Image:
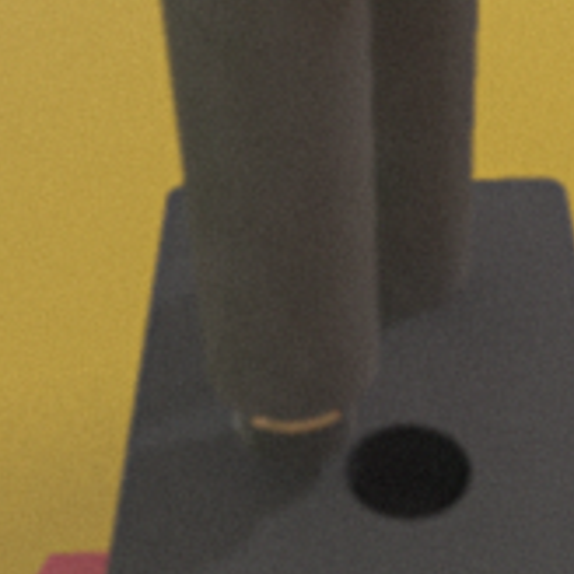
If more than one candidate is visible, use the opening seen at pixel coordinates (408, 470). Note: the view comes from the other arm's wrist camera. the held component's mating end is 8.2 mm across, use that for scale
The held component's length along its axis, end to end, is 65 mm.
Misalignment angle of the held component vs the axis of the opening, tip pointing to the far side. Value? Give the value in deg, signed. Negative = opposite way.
1
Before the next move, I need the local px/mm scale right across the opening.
14.8
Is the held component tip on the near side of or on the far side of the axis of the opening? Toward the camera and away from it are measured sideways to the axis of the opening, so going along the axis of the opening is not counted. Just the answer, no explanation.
far side
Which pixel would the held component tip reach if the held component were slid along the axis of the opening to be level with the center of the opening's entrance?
(299, 448)
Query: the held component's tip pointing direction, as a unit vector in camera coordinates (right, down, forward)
[0.03, 0.79, 0.62]
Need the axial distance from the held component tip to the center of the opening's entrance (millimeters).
2.5
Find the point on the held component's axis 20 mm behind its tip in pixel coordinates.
(279, 190)
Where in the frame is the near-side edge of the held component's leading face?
(297, 466)
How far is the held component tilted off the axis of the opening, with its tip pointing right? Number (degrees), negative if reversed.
1
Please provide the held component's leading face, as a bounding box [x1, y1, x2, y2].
[240, 380, 354, 466]
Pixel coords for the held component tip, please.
(297, 422)
